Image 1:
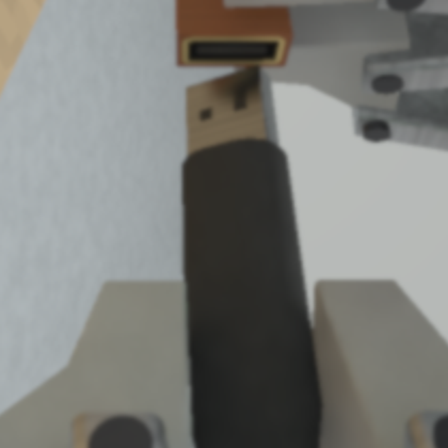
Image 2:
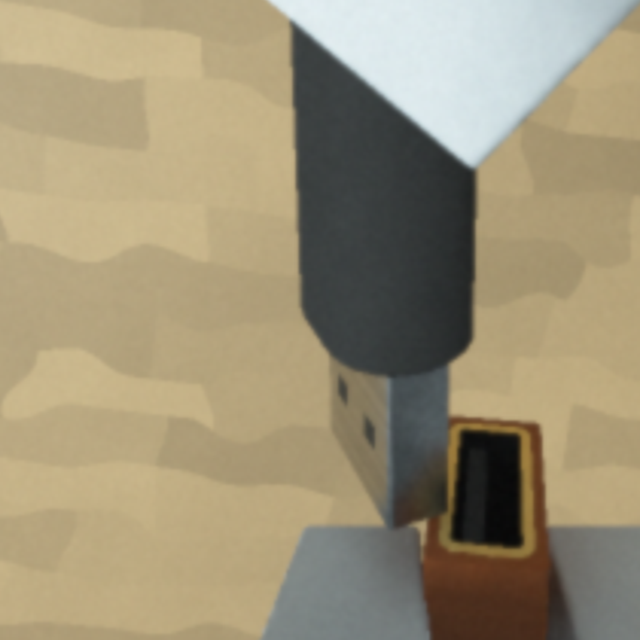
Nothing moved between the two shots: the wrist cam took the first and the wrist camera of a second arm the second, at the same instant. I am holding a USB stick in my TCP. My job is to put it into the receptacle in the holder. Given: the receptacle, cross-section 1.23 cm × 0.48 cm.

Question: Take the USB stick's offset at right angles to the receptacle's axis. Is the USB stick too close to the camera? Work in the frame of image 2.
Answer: No.
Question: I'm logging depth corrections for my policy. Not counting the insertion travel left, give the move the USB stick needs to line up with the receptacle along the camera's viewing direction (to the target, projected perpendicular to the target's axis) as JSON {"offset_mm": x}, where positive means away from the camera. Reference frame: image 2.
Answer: {"offset_mm": -1}
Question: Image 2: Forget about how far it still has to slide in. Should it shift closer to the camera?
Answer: Yes
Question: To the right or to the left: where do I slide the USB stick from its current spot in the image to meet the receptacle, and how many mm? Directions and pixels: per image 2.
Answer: To the right, 8 mm
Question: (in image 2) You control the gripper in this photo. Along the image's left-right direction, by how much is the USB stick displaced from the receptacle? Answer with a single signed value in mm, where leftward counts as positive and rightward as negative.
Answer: +8 mm
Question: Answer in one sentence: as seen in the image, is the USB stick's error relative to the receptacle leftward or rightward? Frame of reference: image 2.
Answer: Its error is leftward.
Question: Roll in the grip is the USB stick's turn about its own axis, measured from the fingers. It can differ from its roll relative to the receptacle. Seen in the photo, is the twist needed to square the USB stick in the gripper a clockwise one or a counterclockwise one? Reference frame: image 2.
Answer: It's a clockwise twist.
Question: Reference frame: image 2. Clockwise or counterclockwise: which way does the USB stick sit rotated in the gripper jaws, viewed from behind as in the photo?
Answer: Counterclockwise
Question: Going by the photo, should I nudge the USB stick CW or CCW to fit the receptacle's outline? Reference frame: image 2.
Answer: Nudge it 30.7° CW.
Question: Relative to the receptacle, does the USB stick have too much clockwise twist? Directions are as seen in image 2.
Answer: No.
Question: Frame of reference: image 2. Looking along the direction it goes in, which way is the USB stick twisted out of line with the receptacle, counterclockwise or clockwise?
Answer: It's twisted 30.7° counterclockwise out of line.
